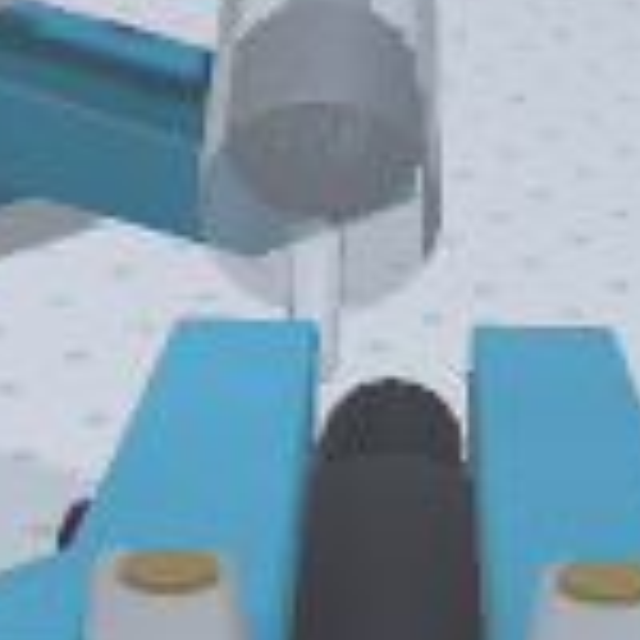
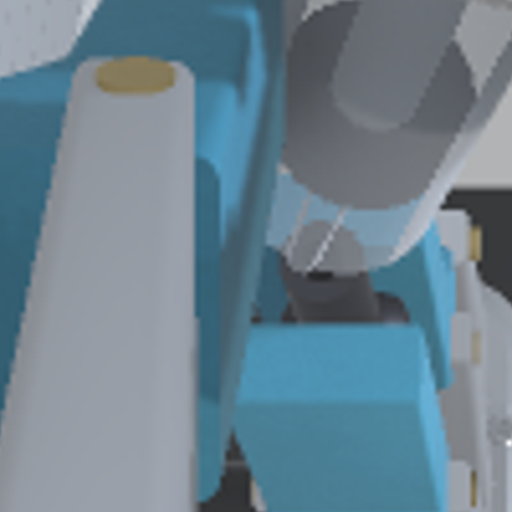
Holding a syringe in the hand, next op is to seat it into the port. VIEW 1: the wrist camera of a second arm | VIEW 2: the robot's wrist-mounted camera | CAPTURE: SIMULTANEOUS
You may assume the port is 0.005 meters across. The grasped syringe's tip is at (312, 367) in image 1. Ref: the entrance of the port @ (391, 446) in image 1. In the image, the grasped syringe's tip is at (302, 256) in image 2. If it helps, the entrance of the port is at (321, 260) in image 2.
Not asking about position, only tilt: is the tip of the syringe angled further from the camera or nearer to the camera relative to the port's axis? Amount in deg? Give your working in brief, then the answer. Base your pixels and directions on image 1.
Tip at (312, 367)
50 mm back along its center line: (326, 47)
If it were straight, that would be at (332, 195)
The difference has a component of 151.9 px nearer to the camera
At about 11.2 px/mm, that's 151.9 / 11.2 = 13.6 mm
Its tail end leans asin(13.6 / 50) = 16° that way, so its tip points further from the camera
Answer: further, 16°
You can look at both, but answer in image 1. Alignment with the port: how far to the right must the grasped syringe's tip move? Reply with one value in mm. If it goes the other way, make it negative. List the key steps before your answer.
Tip at (312, 367), port at (391, 446)
Gap along the axis ≈ 15.8 mm
Pushed straight in, it lands at (303, 440)
Its miss has a component of 88.2 px to the left
Scale that way ≈ 15.13 px/mm
Offset = 88.2 / 15.13 = 5.8 mm
Answer: 5.8
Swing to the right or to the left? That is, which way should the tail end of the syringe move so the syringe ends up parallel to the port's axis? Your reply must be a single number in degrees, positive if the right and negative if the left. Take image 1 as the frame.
2
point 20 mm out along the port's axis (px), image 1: (393, 354)
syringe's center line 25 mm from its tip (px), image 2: (343, 162)
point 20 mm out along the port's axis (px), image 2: (298, 187)
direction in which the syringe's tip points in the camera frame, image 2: [-0.19, 0.43, 0.88]
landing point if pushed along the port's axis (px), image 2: (320, 311)
